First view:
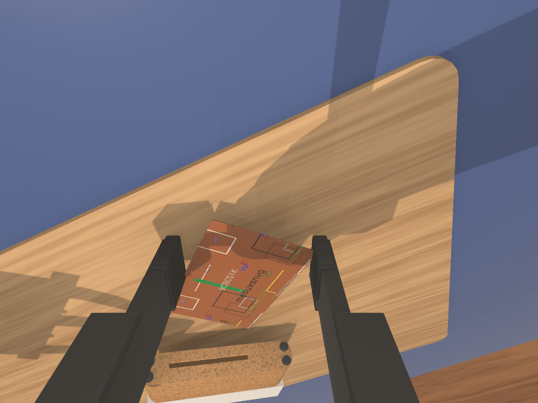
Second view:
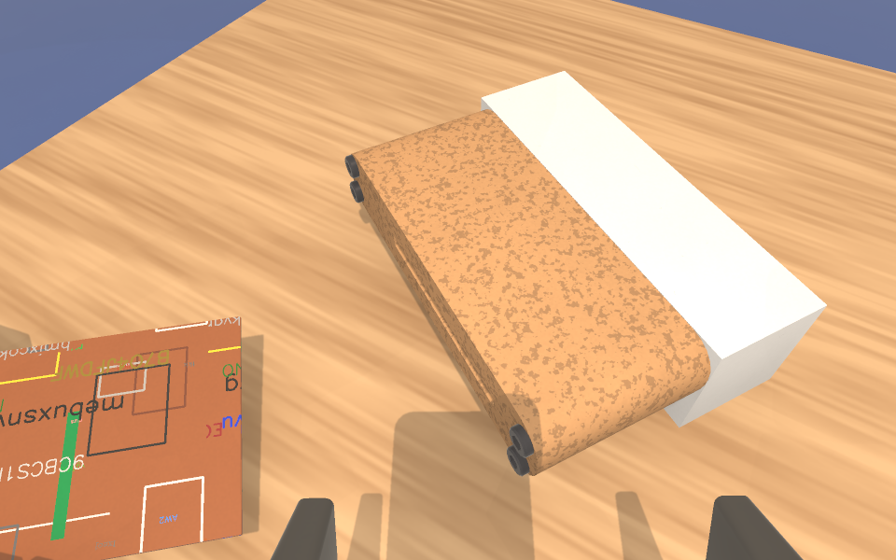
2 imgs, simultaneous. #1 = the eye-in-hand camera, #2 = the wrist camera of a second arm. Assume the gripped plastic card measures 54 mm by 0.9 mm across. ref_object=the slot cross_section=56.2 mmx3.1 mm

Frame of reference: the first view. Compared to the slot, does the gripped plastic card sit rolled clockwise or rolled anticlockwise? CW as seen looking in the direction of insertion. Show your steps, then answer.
Across its leading end, its midline runs from (168, 311) to (247, 327)
Matched to the slot, that would run from (167, 318) to (247, 321)
So it's rolled about 9° clockwise
=> Clockwise
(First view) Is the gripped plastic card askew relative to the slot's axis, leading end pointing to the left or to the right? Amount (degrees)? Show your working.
Leading end at (209, 319)
50 mm back along its center line: (239, 277)
If it were straight, that would be at (211, 276)
The difference has a component of 28.1 px to the right
At about 1.93 px/mm, that's 28.1 / 1.93 = 14.6 mm
Its back end leans asin(14.6 / 50) = 17° that way, so its leading end points to the left
=> 17 degrees left
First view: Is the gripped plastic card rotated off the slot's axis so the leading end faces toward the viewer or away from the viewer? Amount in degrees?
1 degree toward
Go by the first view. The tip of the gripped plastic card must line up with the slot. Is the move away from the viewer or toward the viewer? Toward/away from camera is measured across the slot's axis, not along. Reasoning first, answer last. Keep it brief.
The first view: leading end at (209, 319), slot at (209, 361)
The second view: leading end at (241, 416), slot at (439, 313)
Let g be the gap along the axis, d the offset away from the first view's camera, and s the offset to the right in the first view
s ≈ -1.4 mm
In the first view it looks 22.9 mm out along the axis: 0.31 g + 0.95 d + 0.01 s = 22.9
In the second view it looks 53.4 mm out along the axis: 0.97 g + 0.2 d + 0.11 s = 53.4
Solving: g = 53.9 mm, d = 6.5 mm
=> Toward
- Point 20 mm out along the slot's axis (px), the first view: (210, 350)
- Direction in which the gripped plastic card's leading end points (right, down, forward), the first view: [-0.43, 0.68, 0.60]
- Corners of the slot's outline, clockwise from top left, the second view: (394, 238), (492, 398), (492, 404), (395, 245)
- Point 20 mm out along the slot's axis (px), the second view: (366, 343)
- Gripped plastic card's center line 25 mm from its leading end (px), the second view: (134, 433)
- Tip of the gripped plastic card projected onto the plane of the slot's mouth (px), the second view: (441, 330)
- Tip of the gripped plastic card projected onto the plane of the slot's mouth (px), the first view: (208, 351)
